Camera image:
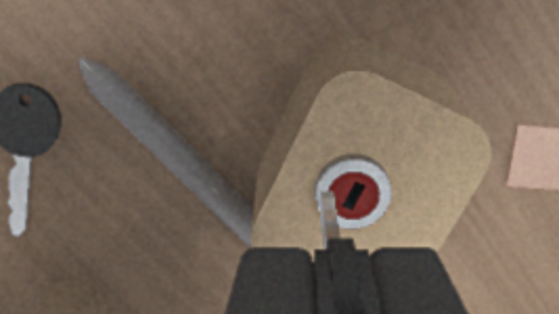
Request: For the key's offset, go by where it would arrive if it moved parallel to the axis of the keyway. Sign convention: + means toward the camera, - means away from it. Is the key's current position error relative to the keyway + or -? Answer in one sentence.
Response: The error is +.
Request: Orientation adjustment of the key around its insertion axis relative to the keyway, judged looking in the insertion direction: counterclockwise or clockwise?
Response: clockwise
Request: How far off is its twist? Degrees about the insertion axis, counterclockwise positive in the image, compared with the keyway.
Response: +25
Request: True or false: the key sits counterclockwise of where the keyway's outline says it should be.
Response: True.
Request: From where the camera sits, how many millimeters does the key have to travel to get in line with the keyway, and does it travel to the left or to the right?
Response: 6 mm, to the right
